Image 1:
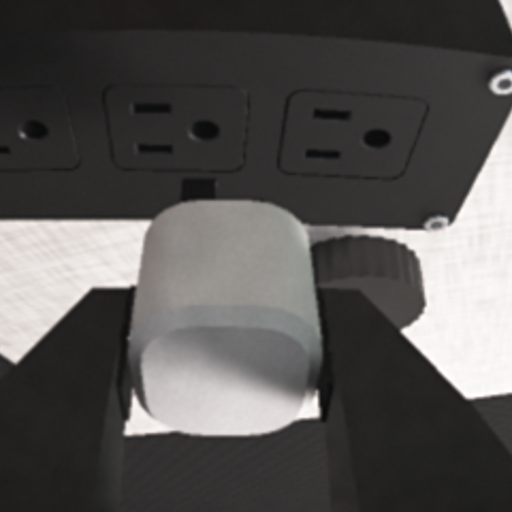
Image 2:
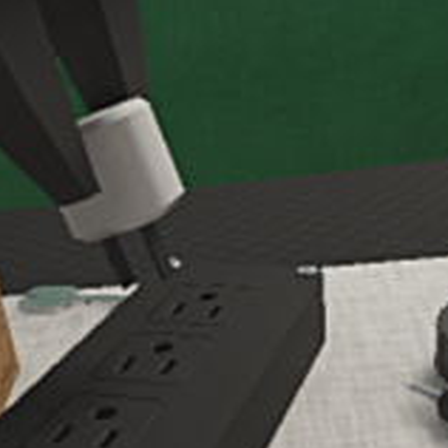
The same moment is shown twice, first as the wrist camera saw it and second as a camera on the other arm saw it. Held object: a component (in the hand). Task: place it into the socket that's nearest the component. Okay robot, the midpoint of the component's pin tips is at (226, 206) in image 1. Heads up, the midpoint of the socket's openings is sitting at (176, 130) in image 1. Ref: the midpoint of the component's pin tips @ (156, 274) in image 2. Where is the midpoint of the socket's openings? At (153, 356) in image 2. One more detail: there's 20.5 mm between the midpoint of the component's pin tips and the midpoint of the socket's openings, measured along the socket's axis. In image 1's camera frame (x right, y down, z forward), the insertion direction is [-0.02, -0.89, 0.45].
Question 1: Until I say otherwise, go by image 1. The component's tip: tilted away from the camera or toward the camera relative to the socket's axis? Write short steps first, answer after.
If it were straight, the component would be seen about 54° from end-on
It's seen about 37° from end-on
Its rear end leans 54 - 37 = 17° toward the camera, so its tip points away from the camera
Answer: Away
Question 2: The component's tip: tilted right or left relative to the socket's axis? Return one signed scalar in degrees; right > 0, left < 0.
1
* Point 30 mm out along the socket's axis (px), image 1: (167, 249)
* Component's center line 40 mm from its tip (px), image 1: (225, 367)
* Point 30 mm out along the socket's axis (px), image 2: (136, 256)
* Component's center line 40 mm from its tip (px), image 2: (93, 133)
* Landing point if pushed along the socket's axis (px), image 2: (166, 339)
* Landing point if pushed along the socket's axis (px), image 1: (228, 129)
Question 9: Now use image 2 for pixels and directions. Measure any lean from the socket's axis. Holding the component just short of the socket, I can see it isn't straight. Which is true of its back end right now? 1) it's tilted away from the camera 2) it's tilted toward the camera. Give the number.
1
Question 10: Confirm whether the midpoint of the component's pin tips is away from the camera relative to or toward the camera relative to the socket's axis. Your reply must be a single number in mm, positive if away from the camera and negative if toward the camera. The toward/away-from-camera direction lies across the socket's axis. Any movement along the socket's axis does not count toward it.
10.0
